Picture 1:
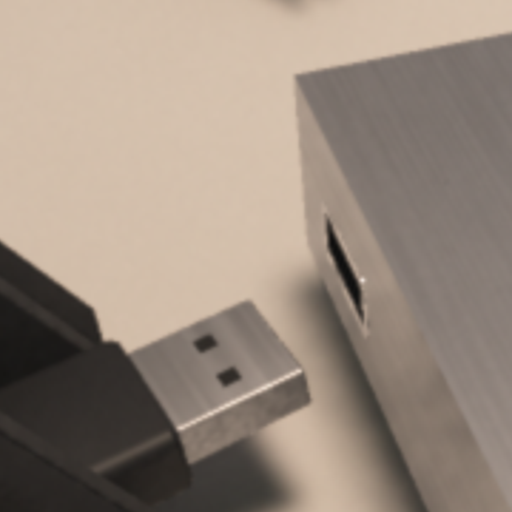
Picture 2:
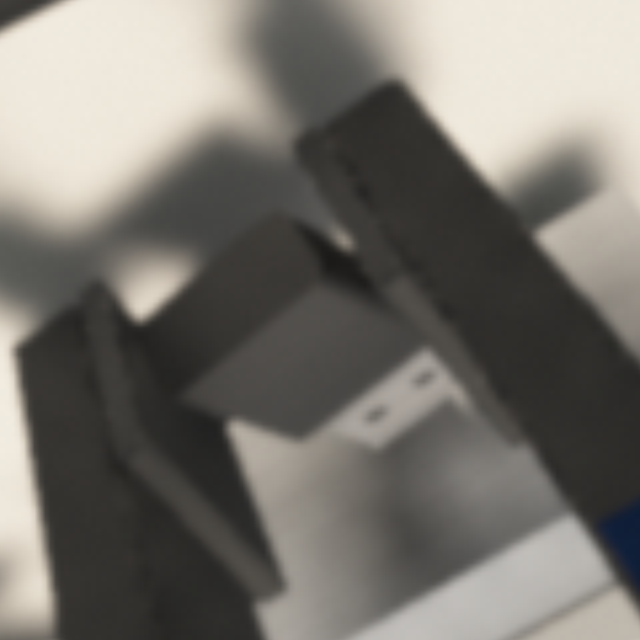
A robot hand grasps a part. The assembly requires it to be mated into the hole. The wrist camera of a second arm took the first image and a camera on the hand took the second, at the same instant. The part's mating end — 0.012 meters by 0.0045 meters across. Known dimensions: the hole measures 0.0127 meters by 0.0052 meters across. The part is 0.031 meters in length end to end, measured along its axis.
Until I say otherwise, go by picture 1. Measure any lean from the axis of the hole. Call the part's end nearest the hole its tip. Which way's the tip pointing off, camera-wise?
Away from the camera.
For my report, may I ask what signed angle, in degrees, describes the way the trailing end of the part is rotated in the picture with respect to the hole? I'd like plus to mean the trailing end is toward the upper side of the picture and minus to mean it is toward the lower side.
-11°
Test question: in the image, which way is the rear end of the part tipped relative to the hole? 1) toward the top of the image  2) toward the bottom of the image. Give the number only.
2
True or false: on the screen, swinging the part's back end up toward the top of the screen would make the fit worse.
False
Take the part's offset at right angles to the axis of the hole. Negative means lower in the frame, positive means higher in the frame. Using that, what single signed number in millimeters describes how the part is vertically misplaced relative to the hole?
-6.0 mm
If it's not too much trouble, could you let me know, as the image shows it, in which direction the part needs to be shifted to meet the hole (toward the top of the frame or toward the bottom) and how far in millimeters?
Toward the top of the frame, 6.0 mm
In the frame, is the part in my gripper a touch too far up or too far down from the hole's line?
down
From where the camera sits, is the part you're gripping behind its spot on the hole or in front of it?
In front
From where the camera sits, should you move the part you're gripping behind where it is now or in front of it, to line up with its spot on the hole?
Behind
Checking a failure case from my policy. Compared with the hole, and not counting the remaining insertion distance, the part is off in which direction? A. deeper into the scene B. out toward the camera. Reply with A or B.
B
